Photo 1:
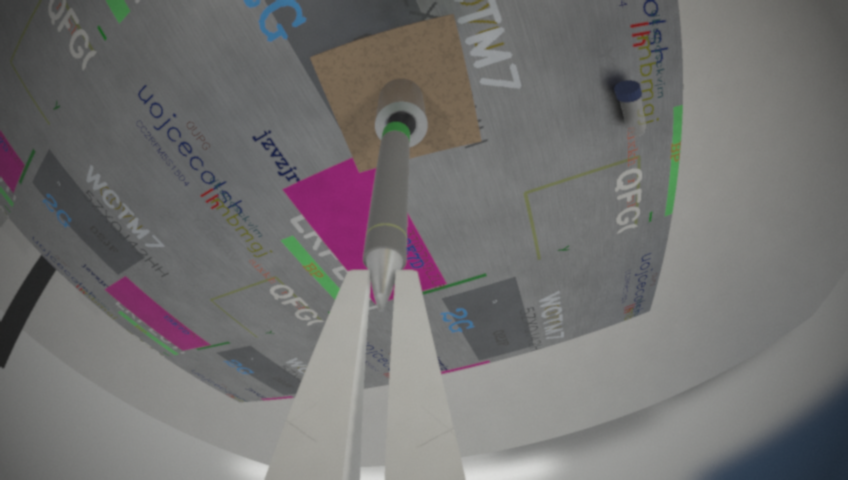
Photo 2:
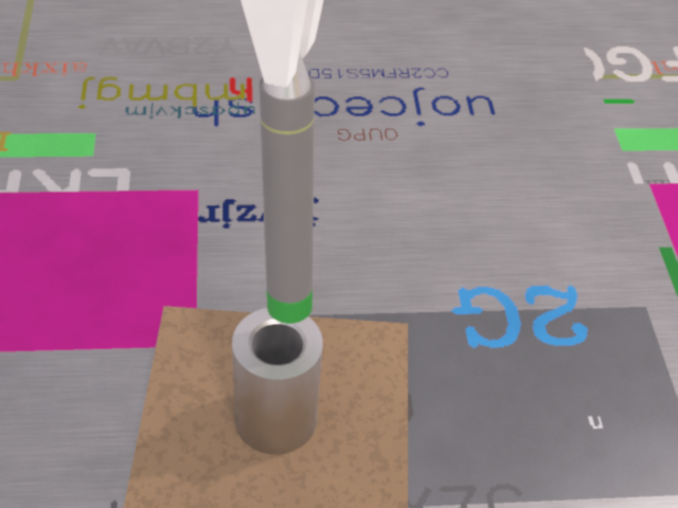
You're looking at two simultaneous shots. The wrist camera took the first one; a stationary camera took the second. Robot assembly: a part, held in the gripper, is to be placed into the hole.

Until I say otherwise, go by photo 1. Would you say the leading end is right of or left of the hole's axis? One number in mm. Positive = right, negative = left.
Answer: -2.9

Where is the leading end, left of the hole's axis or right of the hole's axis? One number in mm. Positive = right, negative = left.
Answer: -2.9

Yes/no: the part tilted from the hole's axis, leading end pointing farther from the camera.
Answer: no

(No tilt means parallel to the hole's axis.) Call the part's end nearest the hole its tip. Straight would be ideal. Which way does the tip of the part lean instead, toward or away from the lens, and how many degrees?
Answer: Toward the lens, 3°

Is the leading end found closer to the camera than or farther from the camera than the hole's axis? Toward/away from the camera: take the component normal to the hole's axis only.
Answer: closer
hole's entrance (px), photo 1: [401, 125]
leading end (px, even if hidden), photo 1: [396, 133]
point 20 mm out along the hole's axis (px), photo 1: [401, 140]
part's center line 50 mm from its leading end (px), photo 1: [390, 188]
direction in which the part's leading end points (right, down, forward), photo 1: [0.00, -0.72, 0.69]
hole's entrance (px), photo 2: [277, 342]
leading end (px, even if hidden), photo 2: [289, 308]
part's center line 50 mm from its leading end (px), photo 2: [288, 197]
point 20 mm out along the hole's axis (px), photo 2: [278, 305]
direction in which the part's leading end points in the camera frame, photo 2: [-0.02, 0.70, 0.71]
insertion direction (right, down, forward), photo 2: [-0.06, 0.66, 0.75]
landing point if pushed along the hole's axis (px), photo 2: [288, 338]
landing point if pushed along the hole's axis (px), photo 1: [396, 121]

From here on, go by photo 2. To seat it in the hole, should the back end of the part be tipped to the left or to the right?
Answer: right
